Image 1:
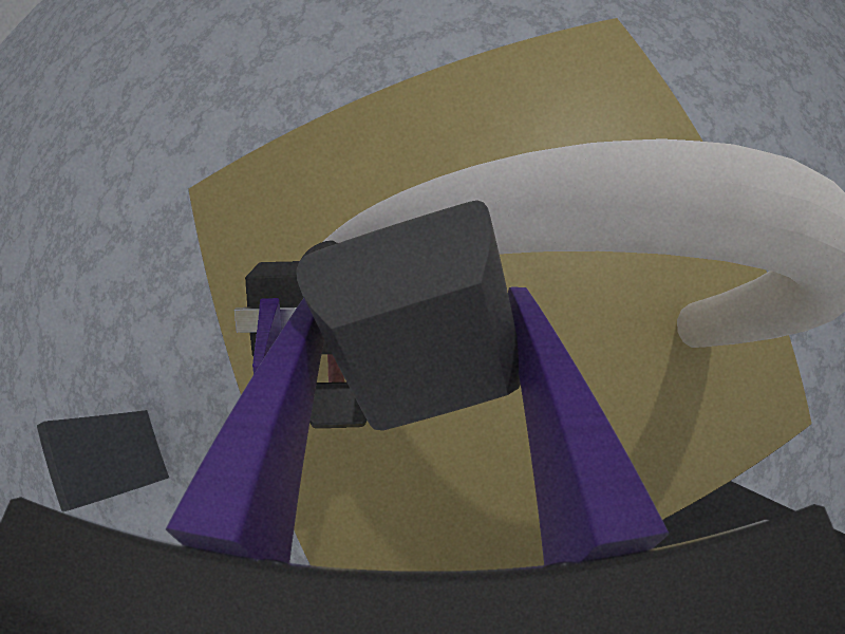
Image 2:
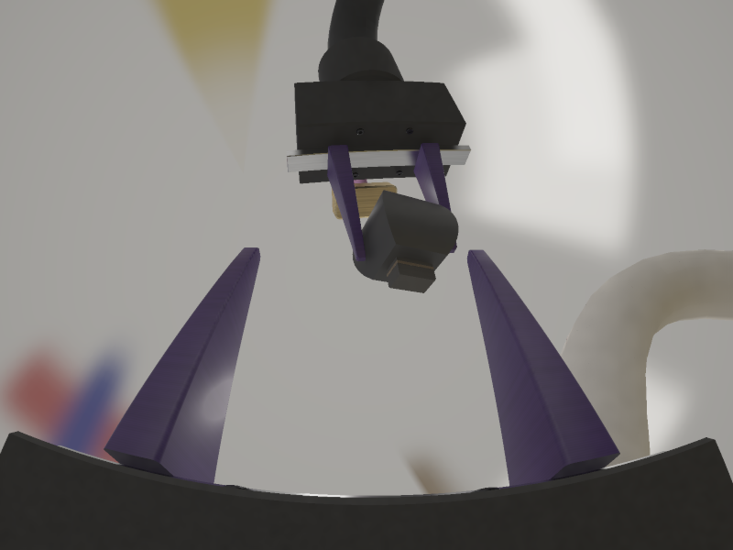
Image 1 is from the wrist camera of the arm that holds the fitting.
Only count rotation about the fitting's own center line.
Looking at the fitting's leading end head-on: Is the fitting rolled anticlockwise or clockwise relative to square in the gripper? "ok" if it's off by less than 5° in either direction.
Clockwise

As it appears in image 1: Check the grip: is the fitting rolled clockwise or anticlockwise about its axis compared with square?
Anticlockwise

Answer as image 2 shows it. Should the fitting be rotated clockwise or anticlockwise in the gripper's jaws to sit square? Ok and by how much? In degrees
Anticlockwise, 17°
